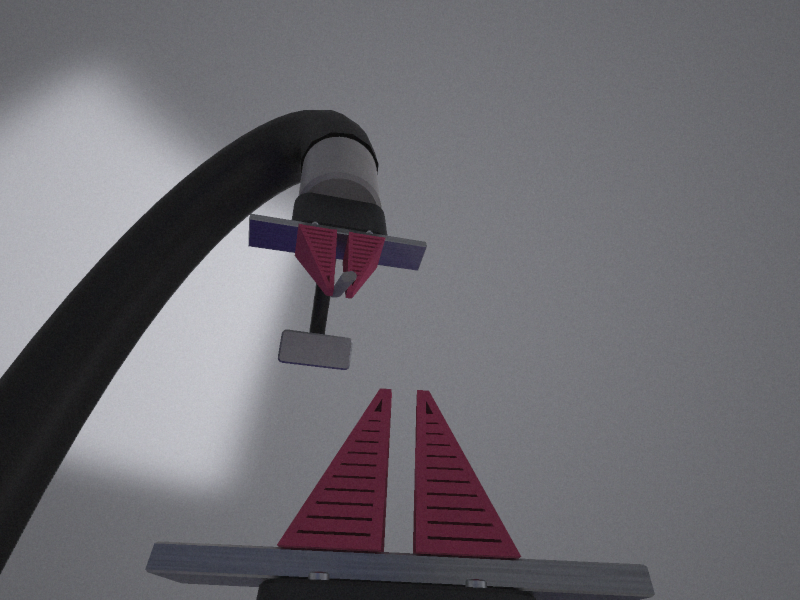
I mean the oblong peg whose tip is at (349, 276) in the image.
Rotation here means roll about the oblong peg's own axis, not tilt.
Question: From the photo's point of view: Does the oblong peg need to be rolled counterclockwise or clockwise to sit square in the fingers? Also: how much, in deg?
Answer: Clockwise, 15.7°
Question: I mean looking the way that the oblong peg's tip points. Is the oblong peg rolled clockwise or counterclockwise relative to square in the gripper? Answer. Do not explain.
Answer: Clockwise
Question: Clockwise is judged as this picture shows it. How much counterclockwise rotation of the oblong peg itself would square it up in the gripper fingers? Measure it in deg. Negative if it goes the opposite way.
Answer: -15.7
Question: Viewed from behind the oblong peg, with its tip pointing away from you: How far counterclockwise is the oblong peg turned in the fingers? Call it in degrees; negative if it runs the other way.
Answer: -15.7
